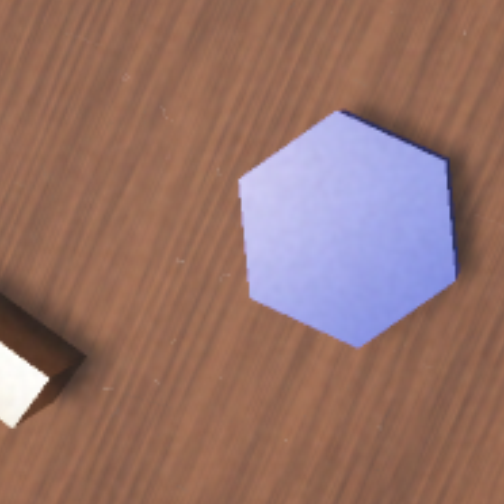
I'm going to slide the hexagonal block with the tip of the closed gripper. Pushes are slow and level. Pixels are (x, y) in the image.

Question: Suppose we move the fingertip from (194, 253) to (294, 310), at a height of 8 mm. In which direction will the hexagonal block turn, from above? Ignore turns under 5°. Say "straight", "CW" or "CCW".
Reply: CCW
